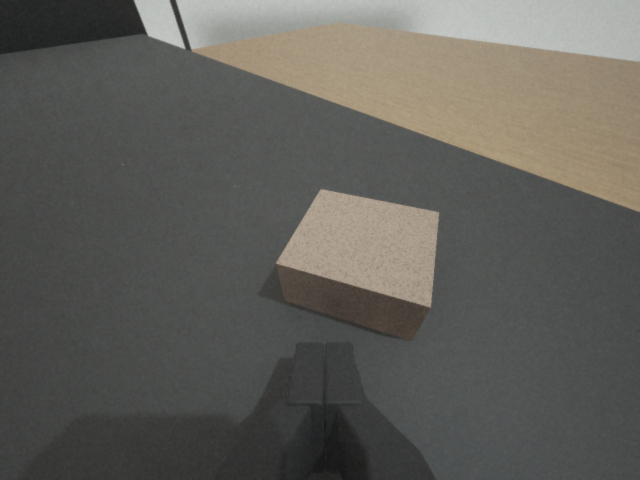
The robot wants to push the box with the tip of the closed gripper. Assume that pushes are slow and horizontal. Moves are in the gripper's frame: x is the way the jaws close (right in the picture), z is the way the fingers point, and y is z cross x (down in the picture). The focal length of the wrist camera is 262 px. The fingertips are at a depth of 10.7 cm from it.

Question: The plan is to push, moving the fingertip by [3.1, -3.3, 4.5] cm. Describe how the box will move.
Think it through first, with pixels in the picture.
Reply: The push goes from [324, 369] to [380, 261].
In the picture, it goes mostly up.
The center of mass is at [361, 256]. Projected to the push's height, it's at [360, 261].
The push's line passes right of the center of mass.
Pushing up, right of the center of mass, turns it counterclockwise.
Answer: It slides, and turns counterclockwise by about 25° (seen from above).

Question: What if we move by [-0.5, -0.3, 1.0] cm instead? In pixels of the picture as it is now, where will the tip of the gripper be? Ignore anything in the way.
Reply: [314, 348]

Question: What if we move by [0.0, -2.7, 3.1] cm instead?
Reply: [322, 282]
